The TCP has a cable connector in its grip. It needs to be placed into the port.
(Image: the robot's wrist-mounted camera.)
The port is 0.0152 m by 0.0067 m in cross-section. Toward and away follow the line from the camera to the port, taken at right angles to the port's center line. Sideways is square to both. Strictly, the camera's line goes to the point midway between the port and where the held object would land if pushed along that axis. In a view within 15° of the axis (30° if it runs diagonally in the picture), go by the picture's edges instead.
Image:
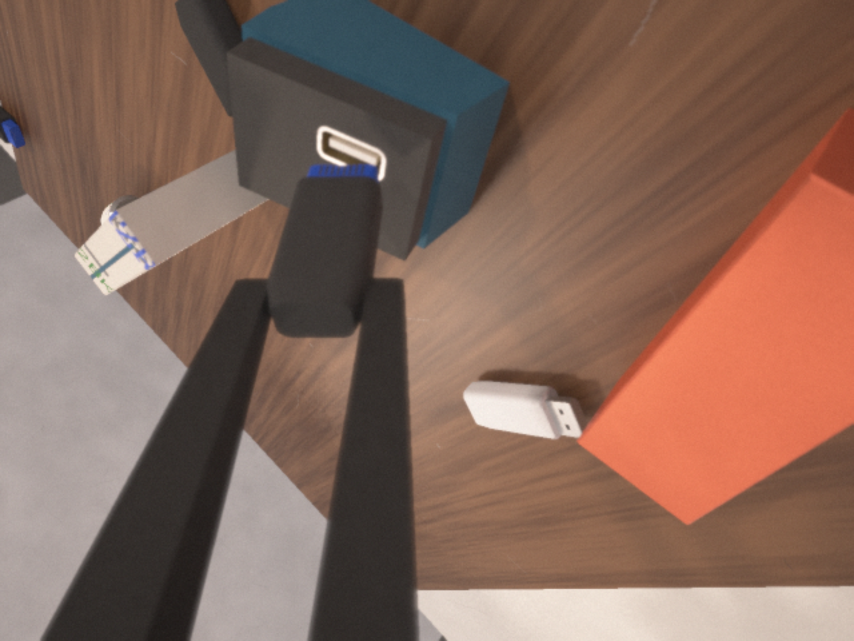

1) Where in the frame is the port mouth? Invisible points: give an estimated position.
[350, 154]
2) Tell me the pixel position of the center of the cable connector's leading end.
[345, 176]
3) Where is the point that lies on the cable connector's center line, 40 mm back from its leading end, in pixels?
[315, 309]
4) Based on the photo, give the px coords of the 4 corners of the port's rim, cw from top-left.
[321, 128], [382, 154], [379, 178], [320, 153]
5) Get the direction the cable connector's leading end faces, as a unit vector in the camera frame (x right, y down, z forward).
[0.04, -0.74, 0.67]
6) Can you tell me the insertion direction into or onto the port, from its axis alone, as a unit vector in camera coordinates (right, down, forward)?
[0.40, -0.69, 0.61]
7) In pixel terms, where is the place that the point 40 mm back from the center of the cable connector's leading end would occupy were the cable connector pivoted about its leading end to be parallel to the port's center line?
[236, 297]
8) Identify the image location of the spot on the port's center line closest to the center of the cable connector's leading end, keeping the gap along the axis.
[335, 170]
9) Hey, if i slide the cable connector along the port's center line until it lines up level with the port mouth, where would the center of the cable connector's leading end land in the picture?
[359, 160]
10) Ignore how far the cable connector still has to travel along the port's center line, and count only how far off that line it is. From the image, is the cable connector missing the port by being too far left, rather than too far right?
No
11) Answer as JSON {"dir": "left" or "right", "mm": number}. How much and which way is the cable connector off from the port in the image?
{"dir": "right", "mm": 2.3}
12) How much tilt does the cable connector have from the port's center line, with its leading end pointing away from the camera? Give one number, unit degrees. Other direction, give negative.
14
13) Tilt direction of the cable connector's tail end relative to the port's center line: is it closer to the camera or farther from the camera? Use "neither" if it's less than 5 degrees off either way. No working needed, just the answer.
closer
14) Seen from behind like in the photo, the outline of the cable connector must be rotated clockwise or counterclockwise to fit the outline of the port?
clockwise
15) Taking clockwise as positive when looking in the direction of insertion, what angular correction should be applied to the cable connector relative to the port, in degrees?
13°
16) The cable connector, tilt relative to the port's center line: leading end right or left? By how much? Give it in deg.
left, 16 degrees
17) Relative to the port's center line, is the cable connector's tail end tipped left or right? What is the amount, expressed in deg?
right, 16 degrees
